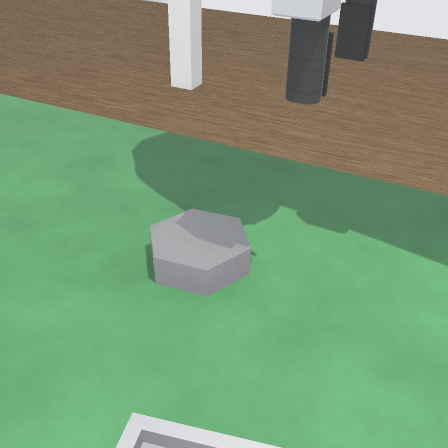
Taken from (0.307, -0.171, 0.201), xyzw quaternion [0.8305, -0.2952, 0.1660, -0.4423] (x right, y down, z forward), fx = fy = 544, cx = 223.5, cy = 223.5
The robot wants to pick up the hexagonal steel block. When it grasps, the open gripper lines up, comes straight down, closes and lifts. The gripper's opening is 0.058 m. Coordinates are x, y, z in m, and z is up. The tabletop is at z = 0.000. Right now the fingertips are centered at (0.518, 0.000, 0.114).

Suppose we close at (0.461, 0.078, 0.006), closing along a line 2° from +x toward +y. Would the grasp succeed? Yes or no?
No
